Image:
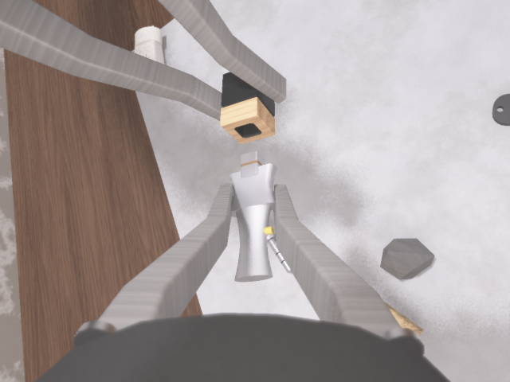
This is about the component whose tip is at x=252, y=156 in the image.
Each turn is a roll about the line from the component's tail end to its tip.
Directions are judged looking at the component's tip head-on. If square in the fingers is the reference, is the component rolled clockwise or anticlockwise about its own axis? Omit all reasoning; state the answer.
clockwise
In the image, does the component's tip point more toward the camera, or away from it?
away
